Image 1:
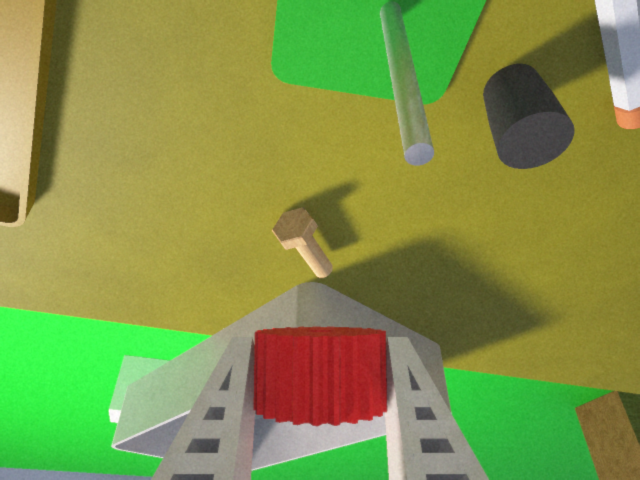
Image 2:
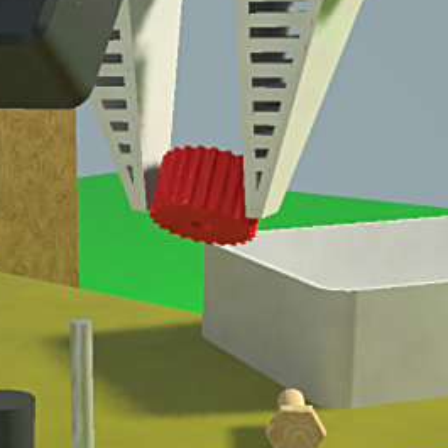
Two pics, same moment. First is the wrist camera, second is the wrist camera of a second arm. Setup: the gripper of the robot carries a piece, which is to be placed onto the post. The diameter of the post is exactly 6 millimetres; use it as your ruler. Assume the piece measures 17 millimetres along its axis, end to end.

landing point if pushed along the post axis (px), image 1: (320, 256)
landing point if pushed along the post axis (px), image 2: (200, 301)
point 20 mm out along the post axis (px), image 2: (79, 248)
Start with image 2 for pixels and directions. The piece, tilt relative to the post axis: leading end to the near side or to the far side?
near side
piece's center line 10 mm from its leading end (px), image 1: (320, 374)
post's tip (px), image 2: (80, 321)
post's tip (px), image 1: (419, 154)
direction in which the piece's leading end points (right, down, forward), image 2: [-0.24, 0.96, -0.17]
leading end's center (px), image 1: (320, 330)
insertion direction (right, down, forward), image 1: [0.00, -0.78, 0.62]
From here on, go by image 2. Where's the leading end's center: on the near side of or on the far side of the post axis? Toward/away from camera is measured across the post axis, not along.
far side
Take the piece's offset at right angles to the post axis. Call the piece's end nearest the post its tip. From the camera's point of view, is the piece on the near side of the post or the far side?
The far side.
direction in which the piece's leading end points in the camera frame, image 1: [0.00, -0.99, 0.12]
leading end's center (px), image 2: (201, 225)
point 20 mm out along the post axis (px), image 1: (434, 229)
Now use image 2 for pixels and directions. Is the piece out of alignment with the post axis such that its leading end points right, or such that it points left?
left
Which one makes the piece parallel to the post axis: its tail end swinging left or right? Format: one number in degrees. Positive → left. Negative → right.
13
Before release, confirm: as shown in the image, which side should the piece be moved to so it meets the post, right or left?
Left
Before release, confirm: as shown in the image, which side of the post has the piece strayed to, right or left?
Right
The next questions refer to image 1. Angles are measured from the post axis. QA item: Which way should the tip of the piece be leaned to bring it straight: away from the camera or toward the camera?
The tip should be leaned 31° away from the camera.
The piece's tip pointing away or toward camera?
toward
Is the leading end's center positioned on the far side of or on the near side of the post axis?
far side
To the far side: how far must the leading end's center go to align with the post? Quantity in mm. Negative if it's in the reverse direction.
-32.5
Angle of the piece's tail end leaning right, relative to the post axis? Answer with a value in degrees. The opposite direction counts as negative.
-4
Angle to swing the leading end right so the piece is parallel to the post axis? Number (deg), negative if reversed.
-4
